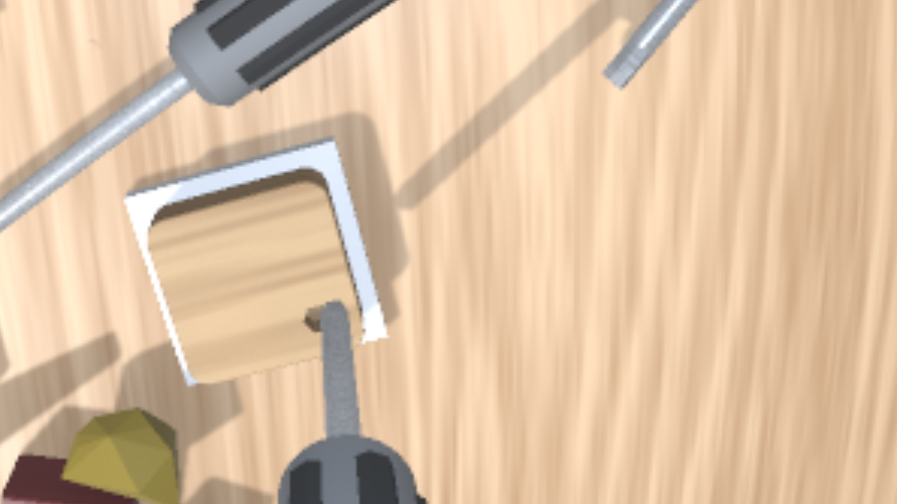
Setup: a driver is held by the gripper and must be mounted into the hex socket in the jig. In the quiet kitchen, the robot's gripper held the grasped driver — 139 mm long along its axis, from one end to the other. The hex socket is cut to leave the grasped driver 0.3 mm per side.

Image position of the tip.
(334, 311)
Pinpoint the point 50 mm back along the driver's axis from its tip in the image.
(341, 409)
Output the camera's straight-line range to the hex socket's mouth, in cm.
27.7 cm
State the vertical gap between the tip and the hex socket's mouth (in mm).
9.3 mm
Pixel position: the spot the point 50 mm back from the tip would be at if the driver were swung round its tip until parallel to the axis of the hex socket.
(341, 409)
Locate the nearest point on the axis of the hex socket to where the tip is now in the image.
(319, 334)
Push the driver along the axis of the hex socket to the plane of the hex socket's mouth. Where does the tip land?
(333, 297)
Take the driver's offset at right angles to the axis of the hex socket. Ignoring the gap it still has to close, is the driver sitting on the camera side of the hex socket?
Yes
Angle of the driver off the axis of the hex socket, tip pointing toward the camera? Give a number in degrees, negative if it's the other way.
0
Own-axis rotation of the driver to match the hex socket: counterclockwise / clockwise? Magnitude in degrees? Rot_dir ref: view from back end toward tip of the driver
Can't tell exactly from this view: somewhere between 0° and 28° counterclockwise. A closer look or another angle would help.
